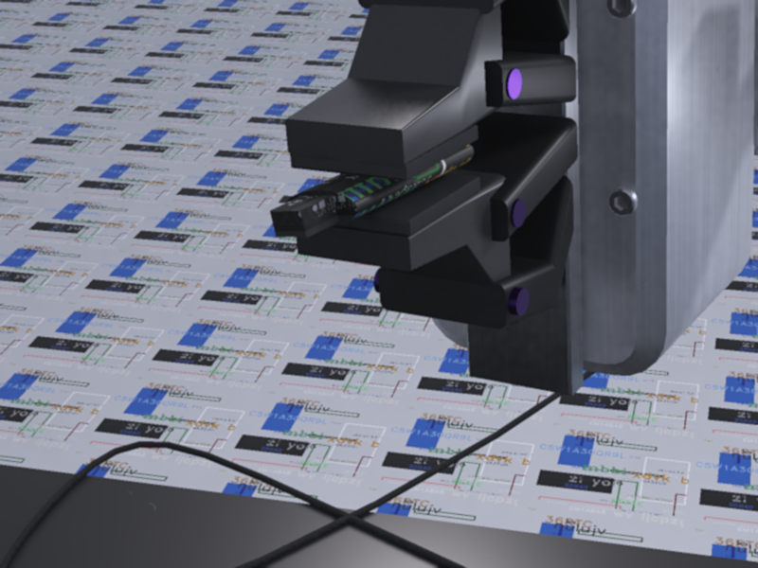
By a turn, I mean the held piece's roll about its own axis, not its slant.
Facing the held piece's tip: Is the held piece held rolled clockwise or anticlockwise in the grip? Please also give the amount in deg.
Anticlockwise, 9.3°
